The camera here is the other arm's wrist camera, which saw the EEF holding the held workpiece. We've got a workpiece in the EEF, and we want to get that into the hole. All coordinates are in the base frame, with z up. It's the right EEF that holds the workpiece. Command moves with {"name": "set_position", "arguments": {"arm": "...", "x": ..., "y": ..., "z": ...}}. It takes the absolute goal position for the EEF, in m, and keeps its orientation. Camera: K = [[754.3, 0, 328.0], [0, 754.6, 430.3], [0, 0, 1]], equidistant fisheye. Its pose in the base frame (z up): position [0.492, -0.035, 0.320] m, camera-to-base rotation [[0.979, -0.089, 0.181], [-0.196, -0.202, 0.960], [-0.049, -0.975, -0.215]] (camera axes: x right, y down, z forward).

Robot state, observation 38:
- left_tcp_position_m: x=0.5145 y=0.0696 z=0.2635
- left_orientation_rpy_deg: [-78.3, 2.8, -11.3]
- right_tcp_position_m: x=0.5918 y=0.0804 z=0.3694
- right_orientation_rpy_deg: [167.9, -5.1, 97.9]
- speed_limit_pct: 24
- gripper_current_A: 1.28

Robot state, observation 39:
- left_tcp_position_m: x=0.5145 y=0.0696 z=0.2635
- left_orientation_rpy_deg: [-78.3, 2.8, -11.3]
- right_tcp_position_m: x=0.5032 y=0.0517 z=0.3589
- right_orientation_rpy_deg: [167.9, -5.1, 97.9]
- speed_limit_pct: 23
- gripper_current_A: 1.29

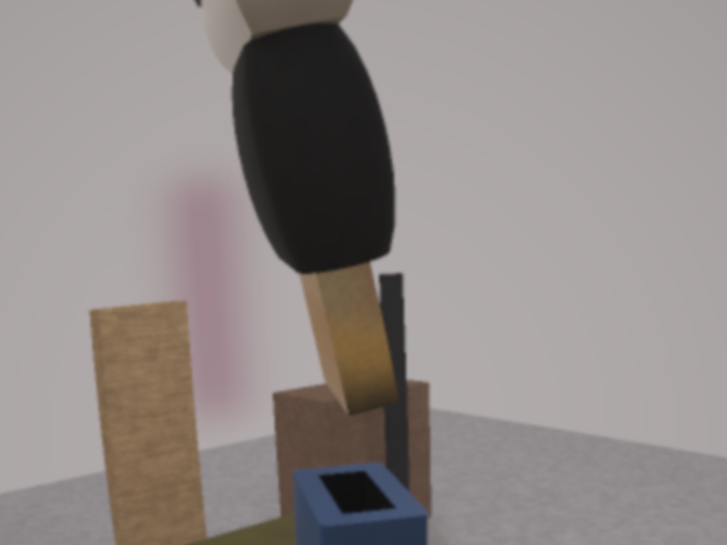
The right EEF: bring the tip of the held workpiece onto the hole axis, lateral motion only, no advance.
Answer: {"name": "set_position", "arguments": {"arm": "right", "x": 0.5023, "y": 0.0522, "z": 0.3589}}
